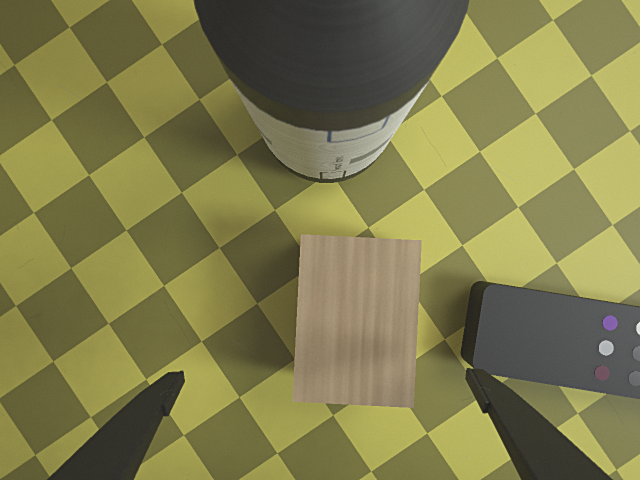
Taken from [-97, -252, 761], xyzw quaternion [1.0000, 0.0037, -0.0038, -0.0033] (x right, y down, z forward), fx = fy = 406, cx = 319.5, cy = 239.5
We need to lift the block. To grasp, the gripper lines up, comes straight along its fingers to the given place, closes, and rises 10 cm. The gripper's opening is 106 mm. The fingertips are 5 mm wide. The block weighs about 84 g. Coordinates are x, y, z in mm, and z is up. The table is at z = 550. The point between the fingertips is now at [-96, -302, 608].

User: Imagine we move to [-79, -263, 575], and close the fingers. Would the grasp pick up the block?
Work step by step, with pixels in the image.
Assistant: Open fingertips: [245, 267] and [477, 264]
Their height above the table: 25 mm
Way in: clear.
The fingers overlap it by 15 mm from their tips.
Width at the pads: 52 mm
Once gripped, the pads press on it about 5° from head-on.
Weight: about 84 g
Center of mass: [353, 313]
The pads can hold that.
Answer: Yes.
